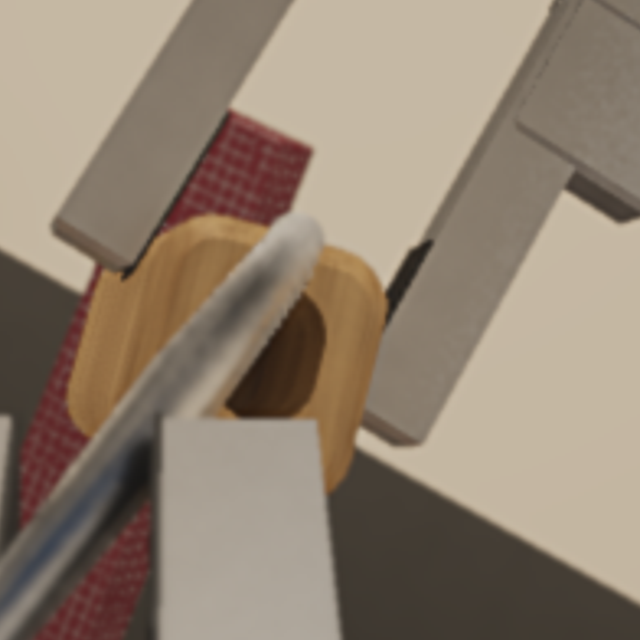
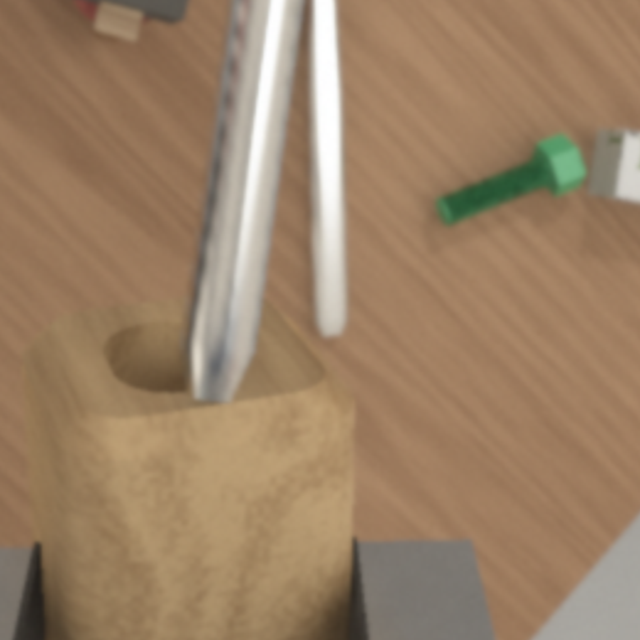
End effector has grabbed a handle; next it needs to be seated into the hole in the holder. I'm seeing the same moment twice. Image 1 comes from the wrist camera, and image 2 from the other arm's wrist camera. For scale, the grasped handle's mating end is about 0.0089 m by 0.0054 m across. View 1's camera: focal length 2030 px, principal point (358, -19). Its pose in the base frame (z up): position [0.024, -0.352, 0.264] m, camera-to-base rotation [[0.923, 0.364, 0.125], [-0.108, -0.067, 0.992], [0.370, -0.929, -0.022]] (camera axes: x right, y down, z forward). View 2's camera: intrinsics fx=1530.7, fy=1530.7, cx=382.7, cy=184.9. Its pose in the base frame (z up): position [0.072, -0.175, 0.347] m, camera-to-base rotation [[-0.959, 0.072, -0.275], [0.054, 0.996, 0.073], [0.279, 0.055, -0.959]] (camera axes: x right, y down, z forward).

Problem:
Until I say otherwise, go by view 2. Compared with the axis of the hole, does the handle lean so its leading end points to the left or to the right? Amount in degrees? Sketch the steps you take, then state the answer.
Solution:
Leading end at (209, 398)
20 mm back along its center line: (245, 138)
If it were straight, that would be at (205, 145)
The difference has a component of 43.8 px to the right
At about 13.54 px/mm, that's 43.8 / 13.54 = 3.2 mm
Its back end leans asin(3.2 / 20) = 9° that way, so its leading end points to the left
Answer: 9 degrees left
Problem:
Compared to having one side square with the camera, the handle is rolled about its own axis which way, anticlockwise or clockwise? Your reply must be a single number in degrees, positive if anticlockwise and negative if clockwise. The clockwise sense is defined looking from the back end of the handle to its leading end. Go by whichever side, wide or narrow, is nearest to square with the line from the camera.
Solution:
8
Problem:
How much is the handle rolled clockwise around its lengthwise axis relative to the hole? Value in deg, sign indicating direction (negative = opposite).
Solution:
9
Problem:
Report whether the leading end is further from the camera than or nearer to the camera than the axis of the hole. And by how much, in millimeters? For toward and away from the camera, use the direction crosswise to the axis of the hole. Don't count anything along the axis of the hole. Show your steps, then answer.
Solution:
Leading end at (209, 398), hole at (171, 355)
Gap along the axis ≈ 1.1 mm
Pushed straight in, it lands at (209, 411)
Its miss has a component of 58.0 px nearer to the camera
Scale that way ≈ 5.58 px/mm
Offset = 58.0 / 5.58 = 10.4 mm
Answer: 10.4 mm nearer
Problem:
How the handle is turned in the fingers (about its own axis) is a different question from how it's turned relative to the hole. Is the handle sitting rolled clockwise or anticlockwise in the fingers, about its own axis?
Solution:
clockwise
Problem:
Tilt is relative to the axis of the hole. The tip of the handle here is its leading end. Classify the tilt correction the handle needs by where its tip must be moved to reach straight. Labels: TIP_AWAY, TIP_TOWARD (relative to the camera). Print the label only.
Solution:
TIP_AWAY
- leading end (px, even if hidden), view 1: (297, 246)
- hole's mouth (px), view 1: (270, 353)
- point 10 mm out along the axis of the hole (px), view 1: (287, 353)
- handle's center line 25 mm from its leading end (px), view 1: (250, 305)
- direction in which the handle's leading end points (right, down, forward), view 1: [0.13, -0.08, 0.99]
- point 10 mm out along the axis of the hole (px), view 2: (168, 241)
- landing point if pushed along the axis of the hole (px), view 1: (295, 247)
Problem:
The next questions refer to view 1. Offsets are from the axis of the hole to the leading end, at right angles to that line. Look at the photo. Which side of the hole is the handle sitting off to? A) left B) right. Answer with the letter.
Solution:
B
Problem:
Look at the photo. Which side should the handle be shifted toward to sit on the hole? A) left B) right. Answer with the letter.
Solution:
A
